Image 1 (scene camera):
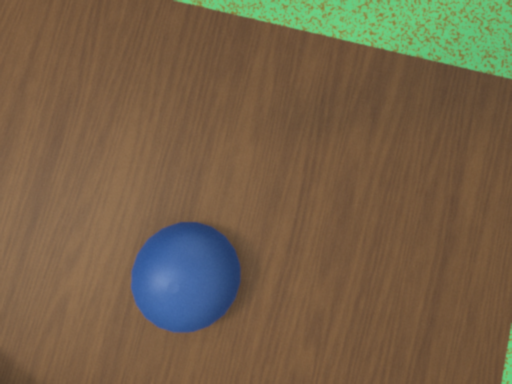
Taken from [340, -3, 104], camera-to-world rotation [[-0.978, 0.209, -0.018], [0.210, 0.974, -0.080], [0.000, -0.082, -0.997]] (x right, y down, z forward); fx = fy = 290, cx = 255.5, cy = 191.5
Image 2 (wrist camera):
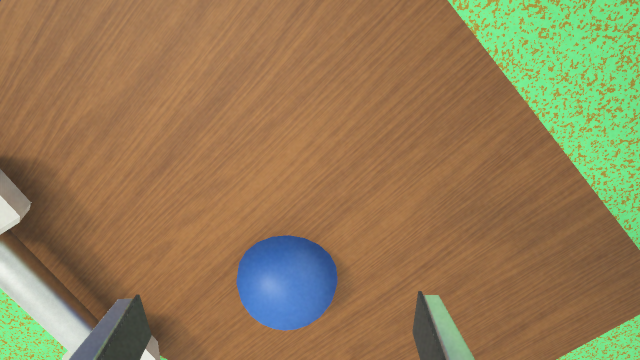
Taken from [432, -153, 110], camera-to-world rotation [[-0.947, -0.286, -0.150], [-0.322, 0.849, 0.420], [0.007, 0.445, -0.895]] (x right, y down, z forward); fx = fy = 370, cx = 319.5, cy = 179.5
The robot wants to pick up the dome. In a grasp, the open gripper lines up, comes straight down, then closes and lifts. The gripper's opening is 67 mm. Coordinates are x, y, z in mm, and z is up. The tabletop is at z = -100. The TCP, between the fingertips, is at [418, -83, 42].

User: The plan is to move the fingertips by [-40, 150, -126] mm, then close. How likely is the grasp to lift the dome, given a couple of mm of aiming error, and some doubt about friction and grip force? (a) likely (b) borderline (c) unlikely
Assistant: c
